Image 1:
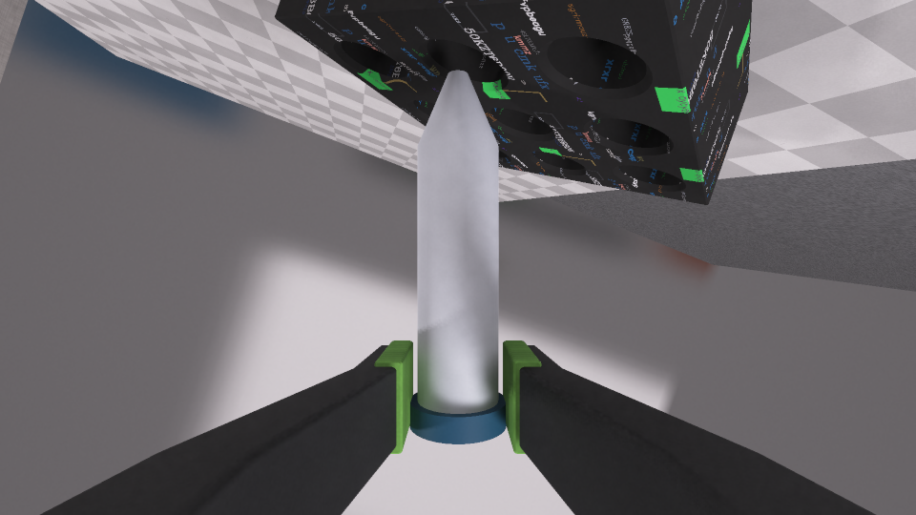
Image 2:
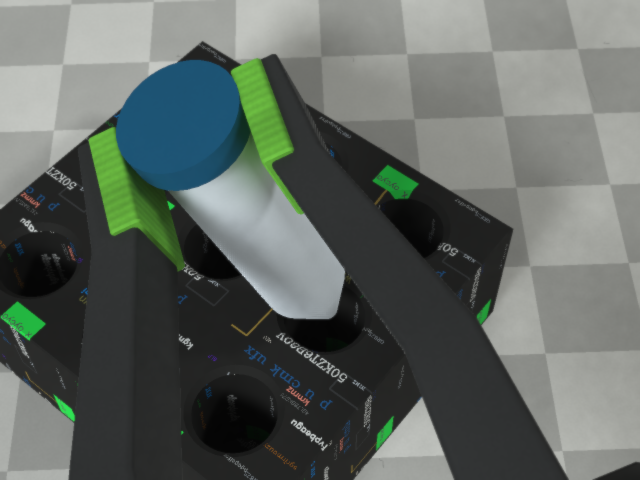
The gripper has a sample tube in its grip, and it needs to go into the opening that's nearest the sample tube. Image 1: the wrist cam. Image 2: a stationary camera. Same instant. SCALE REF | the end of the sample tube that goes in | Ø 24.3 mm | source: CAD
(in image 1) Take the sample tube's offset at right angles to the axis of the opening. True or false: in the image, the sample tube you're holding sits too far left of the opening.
True

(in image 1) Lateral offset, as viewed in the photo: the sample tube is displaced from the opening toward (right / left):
Left

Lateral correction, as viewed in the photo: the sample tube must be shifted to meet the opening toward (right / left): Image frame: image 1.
Right

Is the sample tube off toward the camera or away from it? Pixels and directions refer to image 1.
toward

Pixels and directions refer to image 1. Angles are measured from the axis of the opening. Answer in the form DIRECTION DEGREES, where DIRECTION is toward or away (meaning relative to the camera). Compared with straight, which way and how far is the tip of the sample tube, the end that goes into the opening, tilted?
away 3

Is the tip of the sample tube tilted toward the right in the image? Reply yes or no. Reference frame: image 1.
no

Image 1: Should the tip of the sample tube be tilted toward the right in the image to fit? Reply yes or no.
yes

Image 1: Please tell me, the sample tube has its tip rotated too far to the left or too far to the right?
Too far to the left.
